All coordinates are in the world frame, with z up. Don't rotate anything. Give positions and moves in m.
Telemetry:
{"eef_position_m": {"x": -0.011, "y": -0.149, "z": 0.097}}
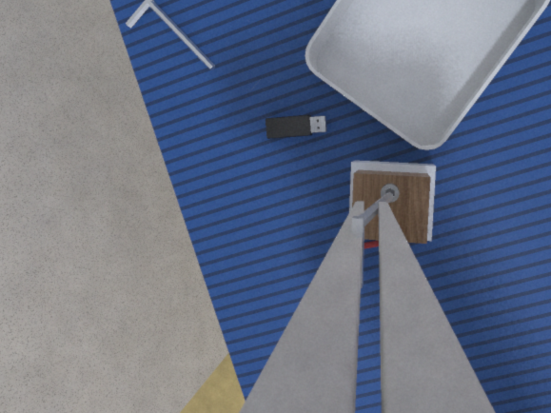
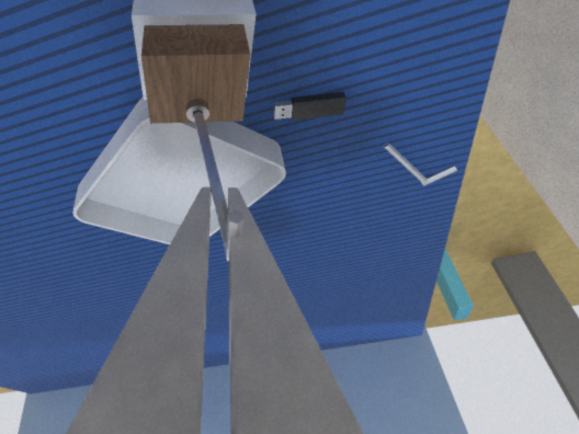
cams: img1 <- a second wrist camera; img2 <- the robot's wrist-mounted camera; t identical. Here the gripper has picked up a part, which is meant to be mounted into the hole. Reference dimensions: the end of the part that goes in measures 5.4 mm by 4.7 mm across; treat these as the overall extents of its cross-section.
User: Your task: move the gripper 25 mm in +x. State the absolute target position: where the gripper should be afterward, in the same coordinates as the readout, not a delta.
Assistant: {"x": 0.014, "y": -0.149, "z": 0.097}
